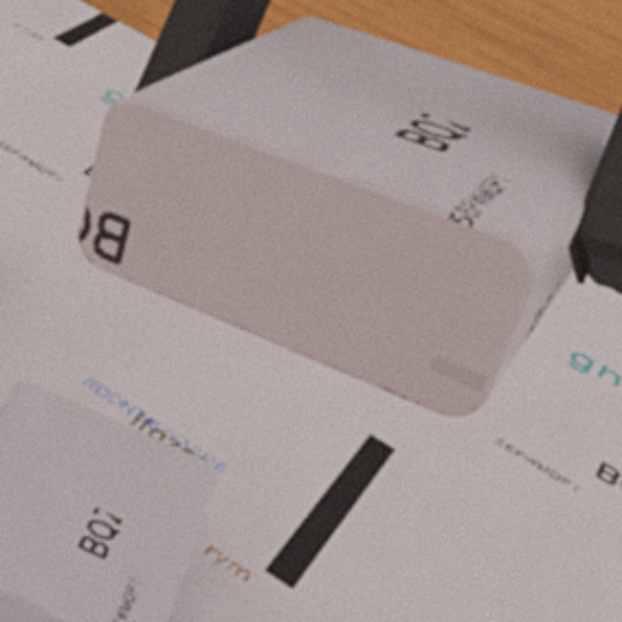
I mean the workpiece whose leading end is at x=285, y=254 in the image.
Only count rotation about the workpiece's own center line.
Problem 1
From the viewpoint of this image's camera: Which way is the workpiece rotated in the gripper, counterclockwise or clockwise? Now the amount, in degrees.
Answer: 8° clockwise
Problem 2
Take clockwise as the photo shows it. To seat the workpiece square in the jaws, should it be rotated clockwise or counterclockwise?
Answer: counterclockwise
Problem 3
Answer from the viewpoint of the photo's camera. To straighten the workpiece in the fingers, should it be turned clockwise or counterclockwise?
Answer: counterclockwise
